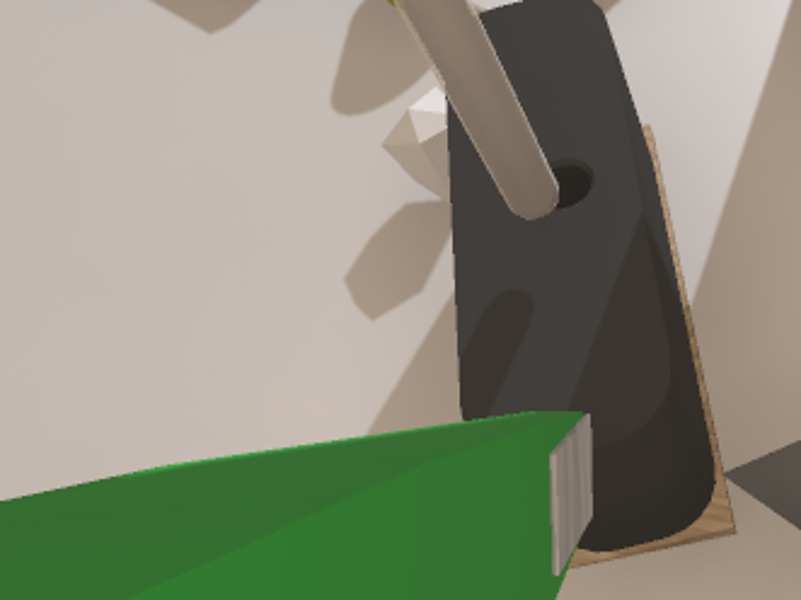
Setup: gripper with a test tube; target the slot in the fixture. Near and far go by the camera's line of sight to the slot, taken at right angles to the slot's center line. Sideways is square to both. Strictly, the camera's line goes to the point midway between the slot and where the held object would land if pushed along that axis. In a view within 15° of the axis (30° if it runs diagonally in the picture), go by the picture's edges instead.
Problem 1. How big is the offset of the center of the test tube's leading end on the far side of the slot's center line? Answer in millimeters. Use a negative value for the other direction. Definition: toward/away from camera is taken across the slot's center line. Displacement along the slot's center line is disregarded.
-7.6
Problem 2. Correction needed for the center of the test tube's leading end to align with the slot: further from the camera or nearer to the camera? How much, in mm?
7.6 mm further
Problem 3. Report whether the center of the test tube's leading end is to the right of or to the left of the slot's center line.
left
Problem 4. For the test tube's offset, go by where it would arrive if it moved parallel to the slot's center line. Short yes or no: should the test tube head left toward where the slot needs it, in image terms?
No
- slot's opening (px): x=562, y=183
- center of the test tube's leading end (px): x=535, y=199
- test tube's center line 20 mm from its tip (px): x=490, y=111
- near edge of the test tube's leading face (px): x=543, y=216
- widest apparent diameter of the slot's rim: 56 px
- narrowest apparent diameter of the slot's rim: 41 px
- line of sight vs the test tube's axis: 43°
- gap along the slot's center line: 7.1 mm
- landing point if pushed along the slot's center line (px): x=549, y=226
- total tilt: 0°
